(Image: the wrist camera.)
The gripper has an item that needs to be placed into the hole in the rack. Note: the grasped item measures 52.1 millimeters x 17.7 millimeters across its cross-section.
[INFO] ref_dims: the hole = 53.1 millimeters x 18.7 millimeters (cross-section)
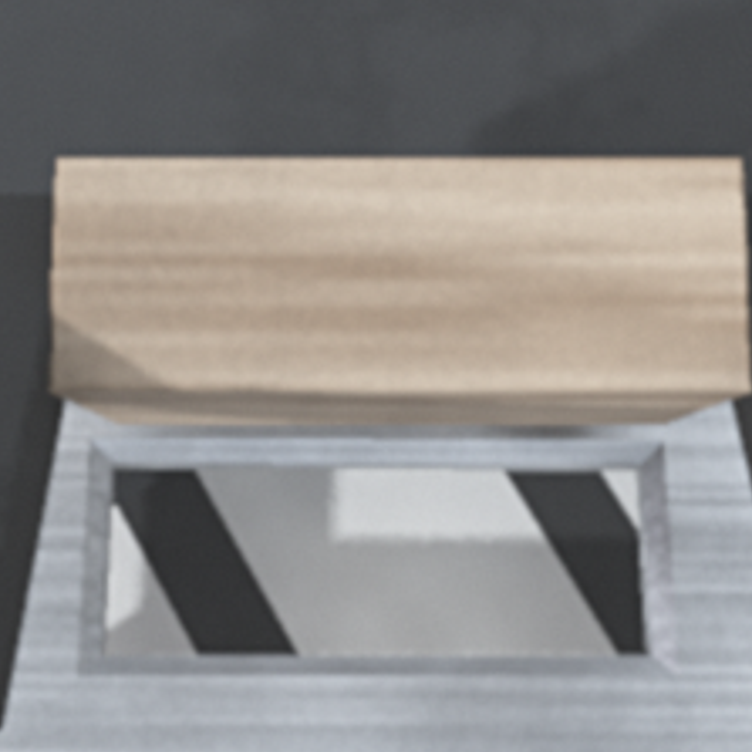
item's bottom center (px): (391, 331)
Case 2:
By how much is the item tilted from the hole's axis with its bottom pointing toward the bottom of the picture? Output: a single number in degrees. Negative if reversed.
-9
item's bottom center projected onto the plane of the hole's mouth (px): (386, 355)
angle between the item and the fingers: 50°
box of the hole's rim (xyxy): [99, 457, 657, 654]
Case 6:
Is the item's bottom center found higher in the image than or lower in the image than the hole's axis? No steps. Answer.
higher
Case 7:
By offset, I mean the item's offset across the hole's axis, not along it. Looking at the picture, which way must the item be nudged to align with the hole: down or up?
Down
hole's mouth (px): (379, 554)
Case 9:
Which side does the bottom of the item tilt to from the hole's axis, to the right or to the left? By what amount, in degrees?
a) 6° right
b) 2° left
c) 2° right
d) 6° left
c
